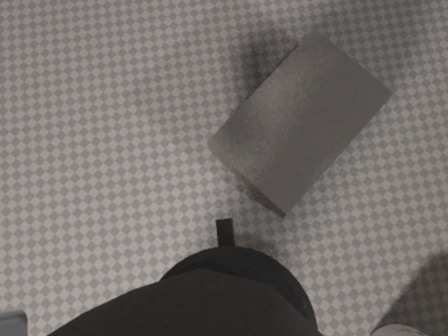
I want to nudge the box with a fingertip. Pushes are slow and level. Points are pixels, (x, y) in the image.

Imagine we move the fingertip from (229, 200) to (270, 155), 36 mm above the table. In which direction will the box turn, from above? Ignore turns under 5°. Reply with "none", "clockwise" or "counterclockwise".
none
